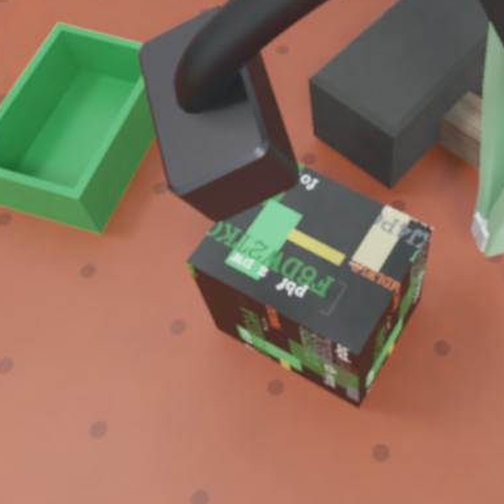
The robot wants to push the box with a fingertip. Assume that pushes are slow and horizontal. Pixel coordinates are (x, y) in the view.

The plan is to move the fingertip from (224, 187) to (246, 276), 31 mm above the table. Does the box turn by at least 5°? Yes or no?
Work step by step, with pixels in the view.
In the view, it goes mostly down.
The center of mass is at (316, 282).
The push's line passes left of the center of mass.
Pushing down, left of the center of mass, turns it counterclockwise.
Answer: Yes
